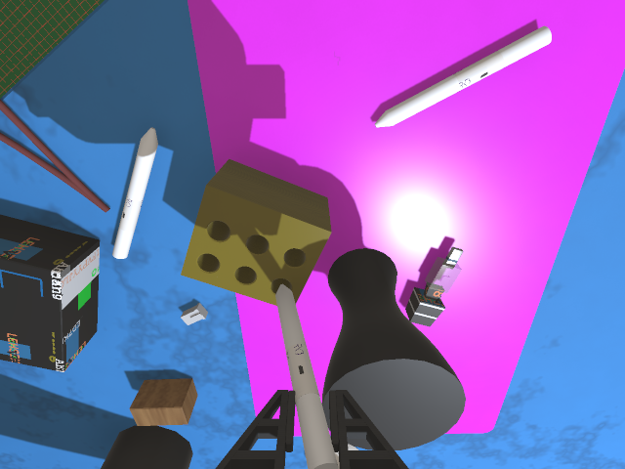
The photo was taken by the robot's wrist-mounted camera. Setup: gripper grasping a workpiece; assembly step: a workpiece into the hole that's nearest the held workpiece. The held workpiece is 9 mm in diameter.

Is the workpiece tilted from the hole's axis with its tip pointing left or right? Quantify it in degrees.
left, 13°
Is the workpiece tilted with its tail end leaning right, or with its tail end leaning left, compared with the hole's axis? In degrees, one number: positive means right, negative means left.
+13
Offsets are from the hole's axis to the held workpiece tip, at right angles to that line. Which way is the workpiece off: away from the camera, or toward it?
toward
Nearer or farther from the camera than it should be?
nearer
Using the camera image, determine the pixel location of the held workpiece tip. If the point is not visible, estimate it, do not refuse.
(282, 285)
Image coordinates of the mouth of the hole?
(281, 287)
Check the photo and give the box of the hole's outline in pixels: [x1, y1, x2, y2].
[270, 279, 291, 296]
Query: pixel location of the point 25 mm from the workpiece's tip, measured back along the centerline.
(289, 317)
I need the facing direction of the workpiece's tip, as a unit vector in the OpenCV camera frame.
[-0.22, -0.45, 0.87]
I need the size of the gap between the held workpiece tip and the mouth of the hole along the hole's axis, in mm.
1.2 mm
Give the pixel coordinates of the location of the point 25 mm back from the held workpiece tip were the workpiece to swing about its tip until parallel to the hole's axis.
(277, 317)
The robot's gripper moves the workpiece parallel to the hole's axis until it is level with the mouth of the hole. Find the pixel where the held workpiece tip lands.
(282, 284)
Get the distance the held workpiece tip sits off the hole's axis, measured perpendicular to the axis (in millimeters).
2.3 mm
